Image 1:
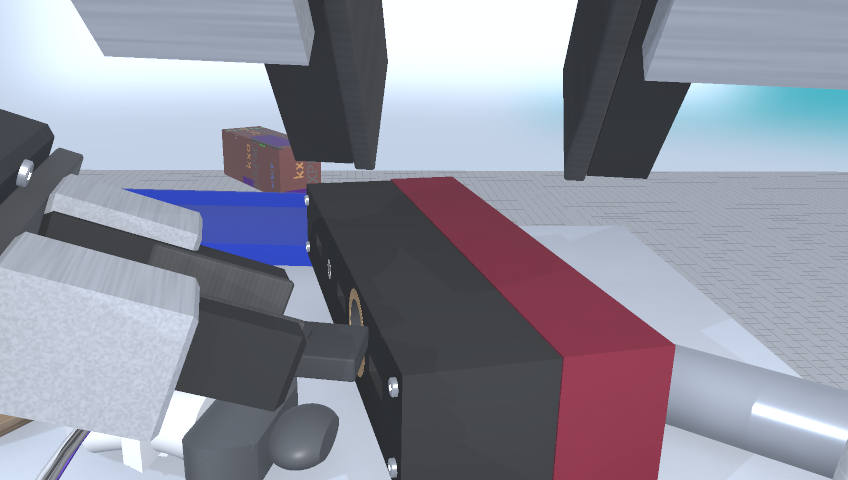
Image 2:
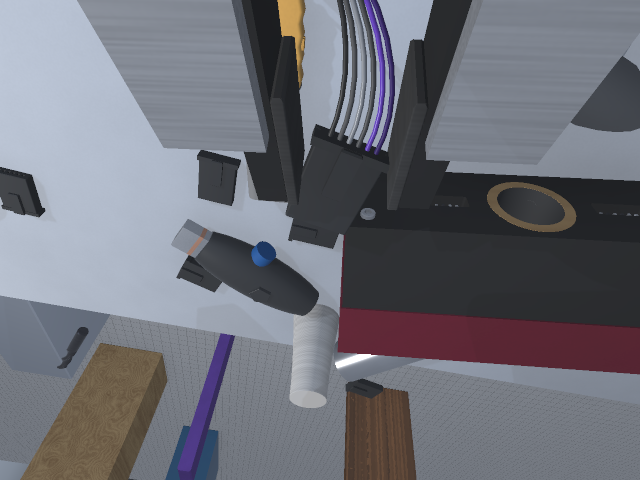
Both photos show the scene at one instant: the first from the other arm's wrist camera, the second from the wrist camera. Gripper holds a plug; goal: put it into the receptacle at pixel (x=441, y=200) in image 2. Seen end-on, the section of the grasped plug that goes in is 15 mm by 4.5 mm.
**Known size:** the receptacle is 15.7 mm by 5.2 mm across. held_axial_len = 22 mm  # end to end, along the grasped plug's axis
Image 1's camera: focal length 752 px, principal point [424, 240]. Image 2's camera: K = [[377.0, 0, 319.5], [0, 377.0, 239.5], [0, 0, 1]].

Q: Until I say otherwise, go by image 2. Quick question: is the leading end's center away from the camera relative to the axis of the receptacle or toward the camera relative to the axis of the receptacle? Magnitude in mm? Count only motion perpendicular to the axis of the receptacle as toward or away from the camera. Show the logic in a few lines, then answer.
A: Image 2: leading end at [316, 220], receptacle at [441, 200]
Image 1: leading end at [362, 353], receptacle at [375, 376]
Let g be the gap along the axis, d the offset away from image 2's camera, and s the offset to the right in image 2
s ≈ -31.5 mm
In image 2 it looks -10.8 mm out along the axis: 0.83 g + 0.55 d + 0.09 s = -10.8
In image 1 it looks -4.5 mm across the axis (down is positive): 0.8 d - 0.6 s = -4.5
Solving: g = 9.8 mm, d = -29.2 mm
Answer: toward, 29.2 mm

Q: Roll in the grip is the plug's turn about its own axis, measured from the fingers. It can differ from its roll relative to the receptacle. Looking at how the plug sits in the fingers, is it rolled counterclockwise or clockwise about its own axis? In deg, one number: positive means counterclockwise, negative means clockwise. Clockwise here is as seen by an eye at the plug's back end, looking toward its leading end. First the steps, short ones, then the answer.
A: Across its leading end, its midline runs from [286, 209] to [345, 230]
Square in the fingers, that would run from [286, 210] to [345, 229]
So it's rolled about 0°
Answer: 0

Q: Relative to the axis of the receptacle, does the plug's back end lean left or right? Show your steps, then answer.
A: Leading end at [316, 220]
20 mm back along its center line: [349, 151]
If it were straight, that would be at [315, 143]
The difference has a component of 34.0 px right
At about 4.88 px/mm, that's 34.0 / 4.88 = 7.0 mm
Its back end leans asin(7.0 / 20) = 20° that way, so its leading end points left
Answer: right

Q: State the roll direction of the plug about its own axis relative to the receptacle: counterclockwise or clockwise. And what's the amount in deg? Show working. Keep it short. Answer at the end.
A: Across its leading end, its midline runs from [286, 209] to [345, 230]
Matched to the receptacle, that would run from [286, 209] to [345, 230]
So it's rolled about 0°
Answer: 0°

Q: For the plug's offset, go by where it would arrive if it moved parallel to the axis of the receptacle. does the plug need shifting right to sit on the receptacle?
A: yes

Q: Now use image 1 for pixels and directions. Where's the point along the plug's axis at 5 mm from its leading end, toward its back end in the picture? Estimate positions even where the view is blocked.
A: [335, 350]

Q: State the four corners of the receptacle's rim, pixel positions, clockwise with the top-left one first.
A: [369, 352], [382, 382], [382, 402], [369, 371]

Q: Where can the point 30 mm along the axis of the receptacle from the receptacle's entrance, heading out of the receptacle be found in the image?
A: [248, 390]

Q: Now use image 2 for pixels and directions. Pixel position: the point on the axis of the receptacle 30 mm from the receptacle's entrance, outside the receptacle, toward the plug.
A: [468, 101]

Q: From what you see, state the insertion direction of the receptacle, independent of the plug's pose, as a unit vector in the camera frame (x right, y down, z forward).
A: [-0.01, 0.74, 0.67]

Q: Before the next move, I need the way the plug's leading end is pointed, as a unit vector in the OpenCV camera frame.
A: [-0.35, 0.66, 0.67]

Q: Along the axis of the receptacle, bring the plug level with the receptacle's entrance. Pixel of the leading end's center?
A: [316, 249]

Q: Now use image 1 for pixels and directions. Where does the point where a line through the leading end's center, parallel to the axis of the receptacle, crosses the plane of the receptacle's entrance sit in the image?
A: [412, 348]

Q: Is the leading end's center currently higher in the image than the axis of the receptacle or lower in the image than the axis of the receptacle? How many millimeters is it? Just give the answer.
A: higher, 5.1 mm

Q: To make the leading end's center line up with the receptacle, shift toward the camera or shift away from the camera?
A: away
